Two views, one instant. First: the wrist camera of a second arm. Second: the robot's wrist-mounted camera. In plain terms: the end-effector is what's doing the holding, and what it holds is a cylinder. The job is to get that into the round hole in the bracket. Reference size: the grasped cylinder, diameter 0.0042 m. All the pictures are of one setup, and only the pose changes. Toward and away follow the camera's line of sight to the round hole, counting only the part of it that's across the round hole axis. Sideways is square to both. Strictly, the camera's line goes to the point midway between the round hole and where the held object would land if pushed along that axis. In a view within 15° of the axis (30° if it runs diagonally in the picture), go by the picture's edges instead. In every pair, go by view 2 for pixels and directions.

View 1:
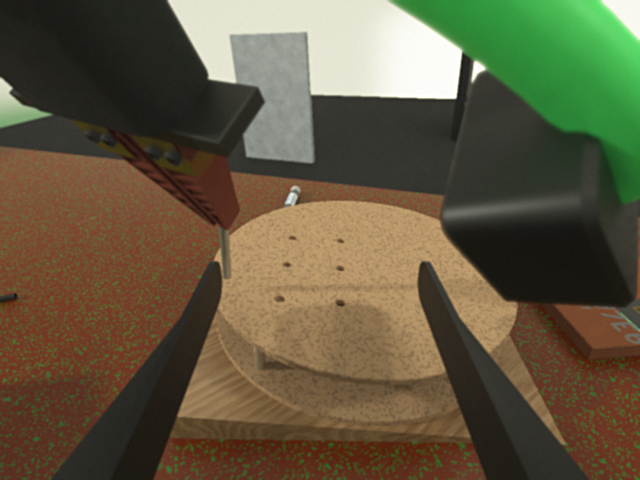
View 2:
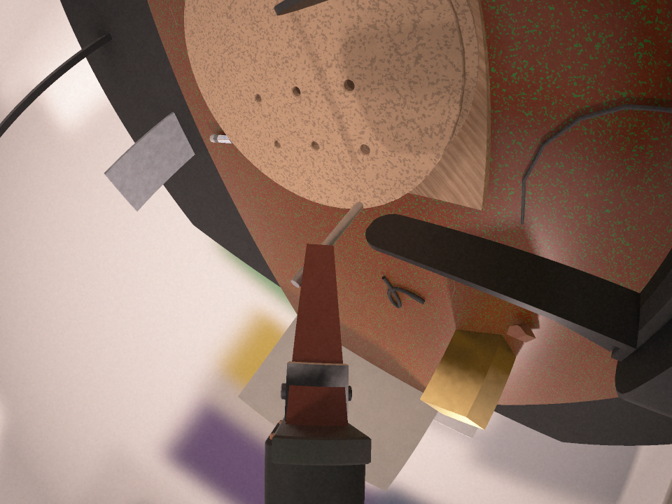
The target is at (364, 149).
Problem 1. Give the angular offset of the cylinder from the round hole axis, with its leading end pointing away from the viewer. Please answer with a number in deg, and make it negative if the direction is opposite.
3.7
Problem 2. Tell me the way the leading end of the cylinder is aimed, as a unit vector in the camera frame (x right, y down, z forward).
[0.53, -0.68, 0.50]

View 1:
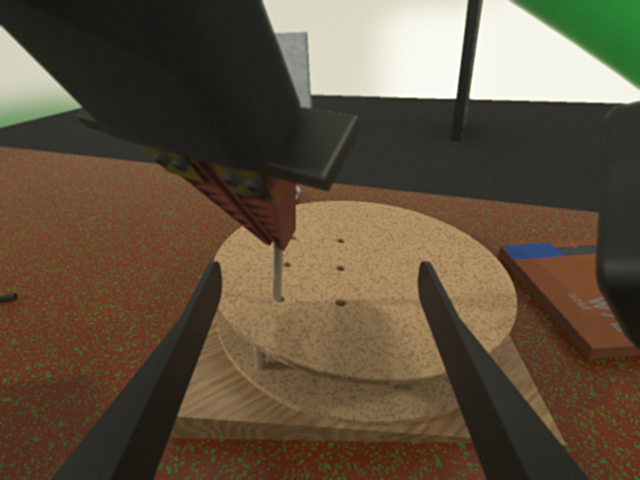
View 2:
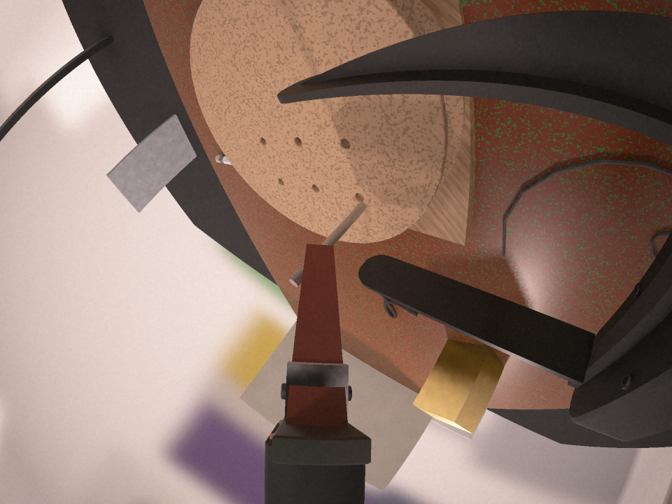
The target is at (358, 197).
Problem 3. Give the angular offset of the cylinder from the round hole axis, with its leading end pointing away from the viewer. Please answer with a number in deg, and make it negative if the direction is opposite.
1.9
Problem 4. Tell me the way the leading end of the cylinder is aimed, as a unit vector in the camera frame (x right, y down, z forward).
[0.57, -0.67, 0.48]

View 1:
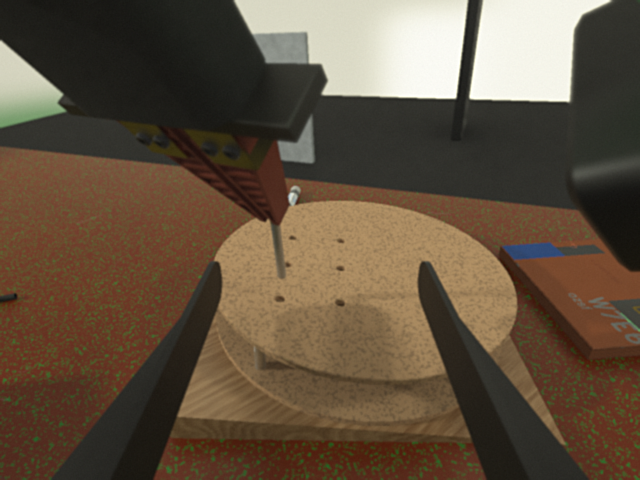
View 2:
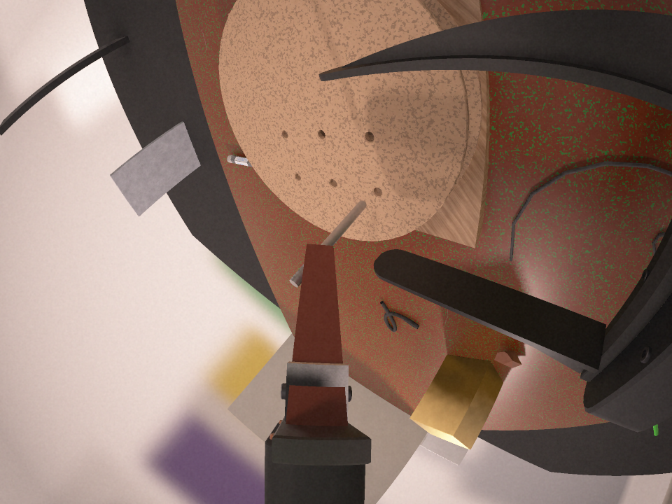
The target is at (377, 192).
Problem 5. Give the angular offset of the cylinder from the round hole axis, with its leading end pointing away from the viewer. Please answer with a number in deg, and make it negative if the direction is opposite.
-3.3
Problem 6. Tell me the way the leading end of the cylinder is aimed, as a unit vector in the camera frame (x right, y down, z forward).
[0.57, -0.69, 0.45]

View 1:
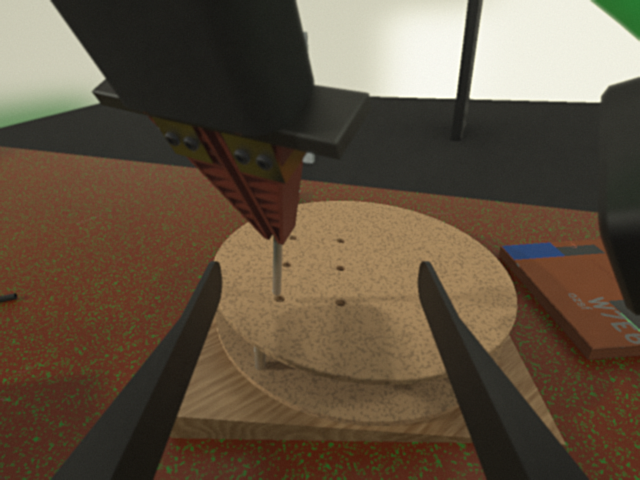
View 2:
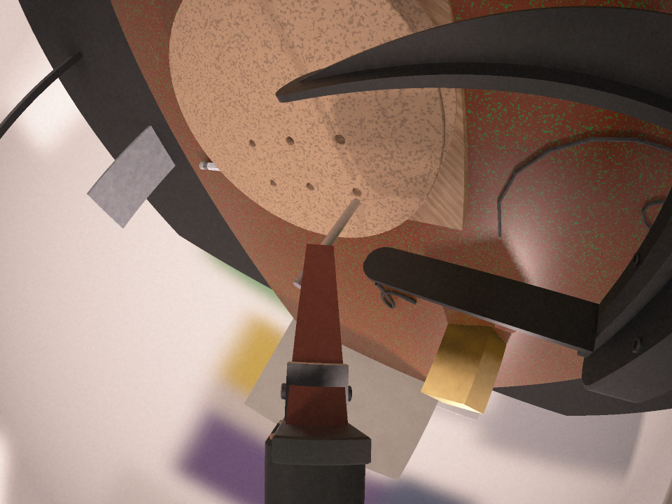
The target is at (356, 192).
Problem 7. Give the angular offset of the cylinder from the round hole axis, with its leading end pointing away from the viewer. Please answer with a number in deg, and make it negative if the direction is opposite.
2.0
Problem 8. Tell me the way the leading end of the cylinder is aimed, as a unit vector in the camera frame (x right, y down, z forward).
[0.48, -0.73, 0.49]

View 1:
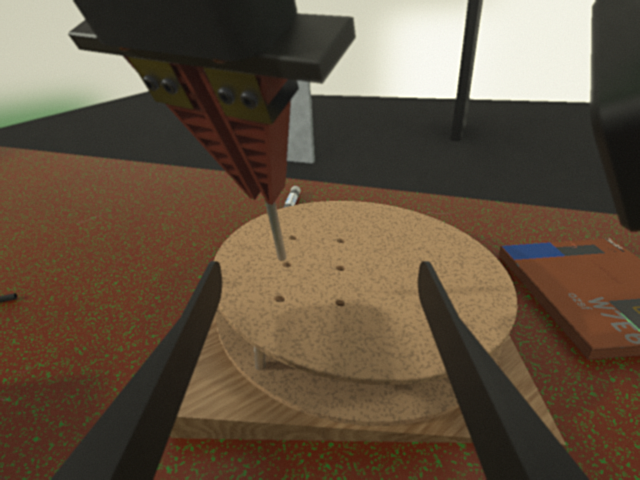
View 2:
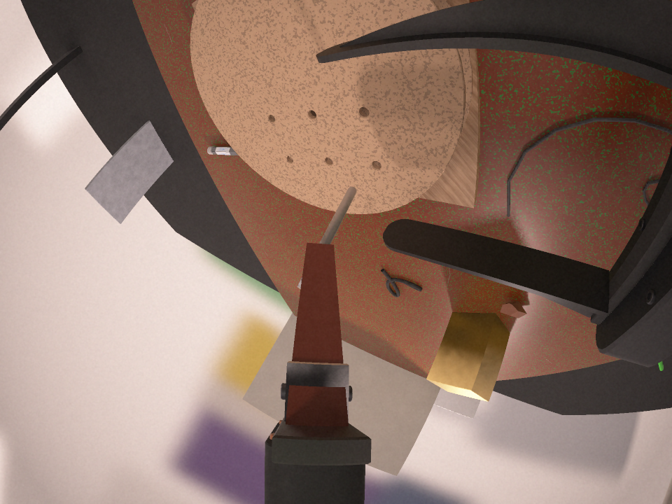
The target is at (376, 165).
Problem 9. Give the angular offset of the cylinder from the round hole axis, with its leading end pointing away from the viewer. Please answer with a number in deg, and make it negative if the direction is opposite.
-6.8
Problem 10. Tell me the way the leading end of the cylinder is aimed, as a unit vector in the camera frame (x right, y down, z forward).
[0.41, -0.85, 0.34]
